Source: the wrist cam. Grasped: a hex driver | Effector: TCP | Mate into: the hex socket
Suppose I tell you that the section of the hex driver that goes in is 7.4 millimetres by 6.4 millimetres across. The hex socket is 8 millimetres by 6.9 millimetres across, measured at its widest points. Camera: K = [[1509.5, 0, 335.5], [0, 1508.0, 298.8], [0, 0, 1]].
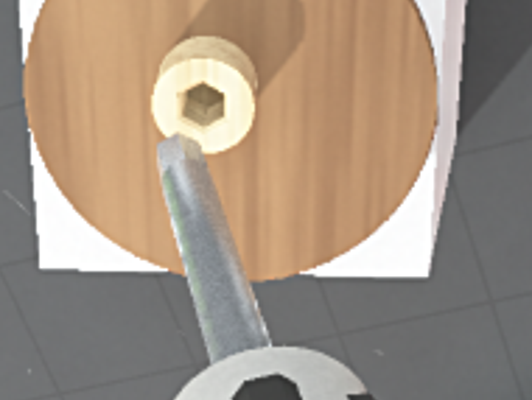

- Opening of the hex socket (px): (203, 106)
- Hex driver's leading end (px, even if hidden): (177, 153)
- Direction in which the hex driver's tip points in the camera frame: [-0.22, -0.50, 0.84]
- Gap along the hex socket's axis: 18.0 mm
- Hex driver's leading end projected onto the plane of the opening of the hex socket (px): (188, 105)

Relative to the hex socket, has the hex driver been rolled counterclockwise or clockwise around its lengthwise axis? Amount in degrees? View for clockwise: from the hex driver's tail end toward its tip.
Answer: 1.5° counterclockwise

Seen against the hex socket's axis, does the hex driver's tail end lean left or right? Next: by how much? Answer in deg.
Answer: 12.5° right

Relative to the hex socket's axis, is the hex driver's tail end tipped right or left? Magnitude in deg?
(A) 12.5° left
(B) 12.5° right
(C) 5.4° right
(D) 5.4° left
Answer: B
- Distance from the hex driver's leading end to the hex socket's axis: 2.4 mm
